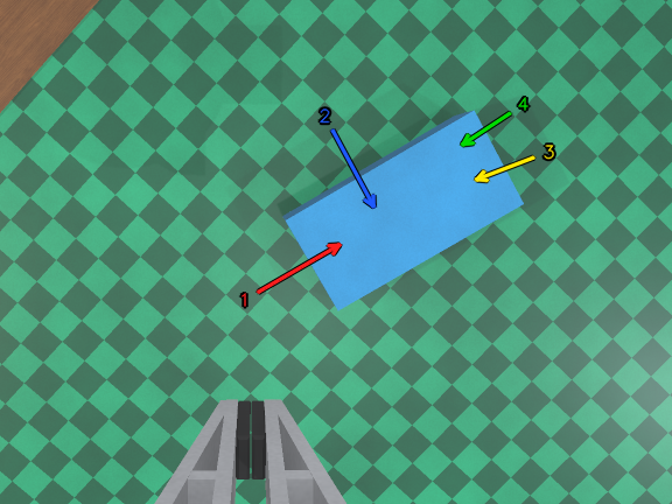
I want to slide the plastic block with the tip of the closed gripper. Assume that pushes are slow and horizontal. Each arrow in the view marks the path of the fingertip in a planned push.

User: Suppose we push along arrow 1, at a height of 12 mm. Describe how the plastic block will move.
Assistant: It slides along with almost no turn.

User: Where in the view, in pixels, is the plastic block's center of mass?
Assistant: (398, 210)

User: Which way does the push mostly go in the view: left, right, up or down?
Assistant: right
